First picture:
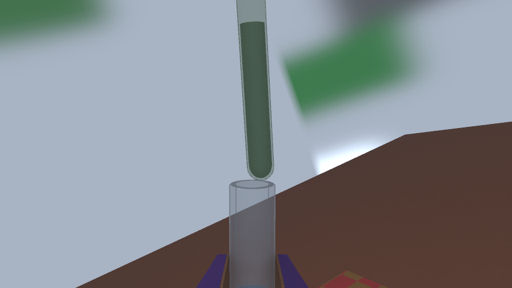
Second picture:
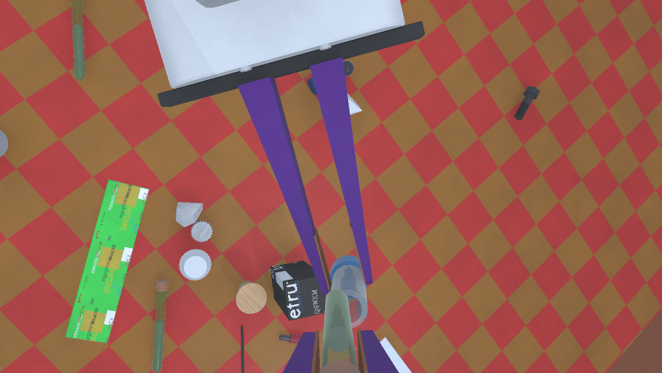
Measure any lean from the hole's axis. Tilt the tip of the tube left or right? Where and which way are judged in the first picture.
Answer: Left
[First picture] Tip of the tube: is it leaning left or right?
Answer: Right.
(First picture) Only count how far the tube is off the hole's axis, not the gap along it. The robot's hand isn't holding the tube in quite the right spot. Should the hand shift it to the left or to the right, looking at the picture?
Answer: It should shift it to the left.
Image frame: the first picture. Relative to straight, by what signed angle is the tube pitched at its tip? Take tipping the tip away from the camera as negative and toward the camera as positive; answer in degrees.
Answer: -4°
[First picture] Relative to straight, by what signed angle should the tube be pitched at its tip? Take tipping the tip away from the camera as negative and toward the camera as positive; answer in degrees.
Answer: +4°
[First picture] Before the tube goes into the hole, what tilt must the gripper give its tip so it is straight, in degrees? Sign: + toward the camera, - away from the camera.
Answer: +4°
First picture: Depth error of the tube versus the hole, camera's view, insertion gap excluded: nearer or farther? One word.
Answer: nearer
